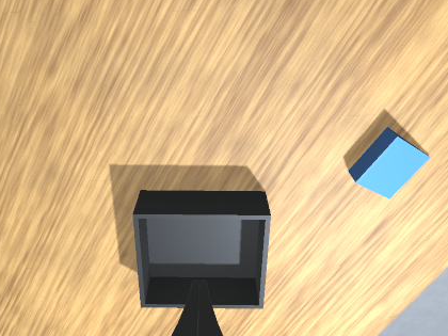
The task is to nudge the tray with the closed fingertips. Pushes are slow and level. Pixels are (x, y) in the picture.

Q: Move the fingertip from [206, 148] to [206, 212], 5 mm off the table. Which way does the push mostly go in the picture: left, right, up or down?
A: down

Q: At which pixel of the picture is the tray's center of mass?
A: [202, 246]

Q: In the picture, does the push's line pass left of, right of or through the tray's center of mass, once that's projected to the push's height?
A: Through it

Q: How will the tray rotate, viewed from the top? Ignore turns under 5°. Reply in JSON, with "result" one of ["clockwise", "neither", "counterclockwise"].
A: {"result": "neither"}
